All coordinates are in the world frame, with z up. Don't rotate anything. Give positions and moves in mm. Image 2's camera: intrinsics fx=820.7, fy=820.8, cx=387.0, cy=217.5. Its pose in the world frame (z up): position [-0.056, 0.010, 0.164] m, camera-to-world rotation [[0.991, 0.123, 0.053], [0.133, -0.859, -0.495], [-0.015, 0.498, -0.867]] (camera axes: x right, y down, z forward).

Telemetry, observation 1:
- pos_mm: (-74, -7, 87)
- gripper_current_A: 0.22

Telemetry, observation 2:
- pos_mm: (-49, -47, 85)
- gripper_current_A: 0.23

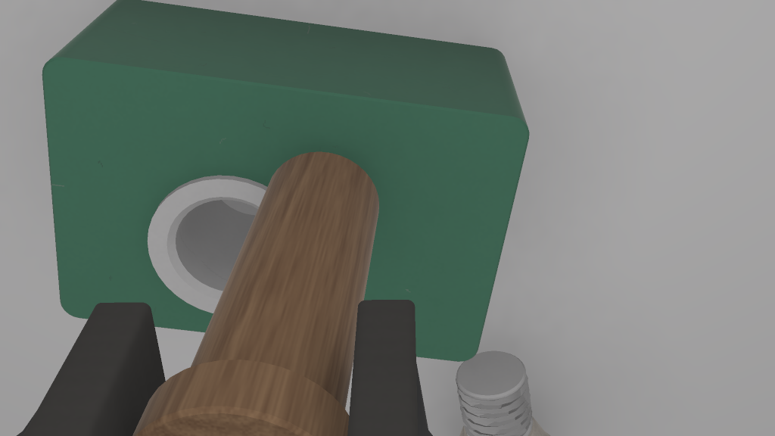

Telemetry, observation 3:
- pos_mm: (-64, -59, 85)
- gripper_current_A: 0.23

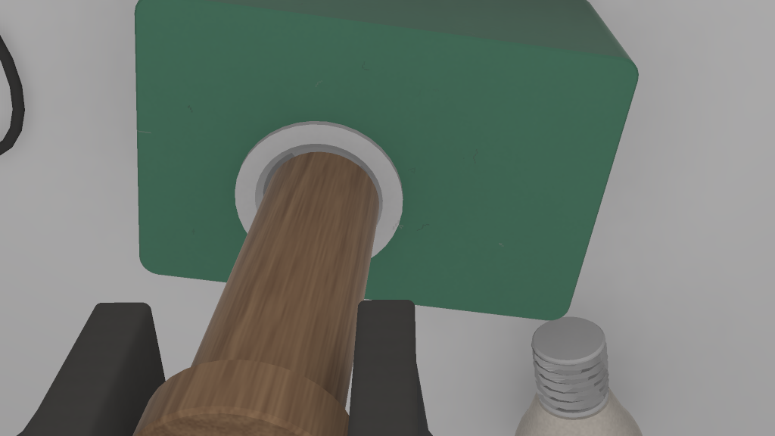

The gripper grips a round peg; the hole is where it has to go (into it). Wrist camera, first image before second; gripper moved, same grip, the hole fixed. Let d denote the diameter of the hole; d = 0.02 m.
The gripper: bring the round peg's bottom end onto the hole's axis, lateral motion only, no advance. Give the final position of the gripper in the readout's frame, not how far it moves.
(-65, -60, 85)
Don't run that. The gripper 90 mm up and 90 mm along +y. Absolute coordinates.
(-64, 31, 175)
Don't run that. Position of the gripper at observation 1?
(-74, -7, 87)
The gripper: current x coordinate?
-64
